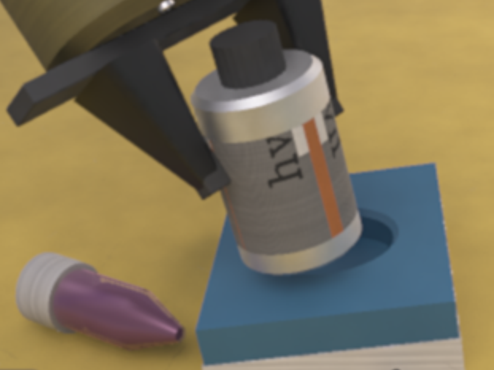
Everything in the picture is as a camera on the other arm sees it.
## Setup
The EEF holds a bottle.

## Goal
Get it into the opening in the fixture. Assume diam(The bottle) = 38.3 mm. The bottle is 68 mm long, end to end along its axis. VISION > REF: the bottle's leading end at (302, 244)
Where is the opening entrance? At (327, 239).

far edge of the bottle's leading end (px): (298, 219)
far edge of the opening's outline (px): (321, 212)
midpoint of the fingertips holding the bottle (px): (276, 154)
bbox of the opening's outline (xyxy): [262, 210, 392, 271]
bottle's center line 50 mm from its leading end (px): (259, 95)
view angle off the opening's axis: 64°
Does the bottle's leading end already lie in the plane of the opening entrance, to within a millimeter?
no
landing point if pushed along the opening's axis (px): (306, 269)
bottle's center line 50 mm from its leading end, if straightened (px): (273, 89)
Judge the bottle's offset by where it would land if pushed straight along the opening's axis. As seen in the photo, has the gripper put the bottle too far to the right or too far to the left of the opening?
It has put it too far to the left.
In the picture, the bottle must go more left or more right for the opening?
More right
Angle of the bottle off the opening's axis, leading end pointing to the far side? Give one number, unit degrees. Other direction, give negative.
+2
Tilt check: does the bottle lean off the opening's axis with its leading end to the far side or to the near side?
far side
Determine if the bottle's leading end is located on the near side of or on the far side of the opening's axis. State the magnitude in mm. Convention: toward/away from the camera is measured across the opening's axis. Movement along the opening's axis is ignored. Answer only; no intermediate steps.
near side, 18.5 mm
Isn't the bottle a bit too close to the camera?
Yes
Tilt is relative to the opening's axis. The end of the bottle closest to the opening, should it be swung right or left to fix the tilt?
It should be swung left.
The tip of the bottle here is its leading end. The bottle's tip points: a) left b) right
b
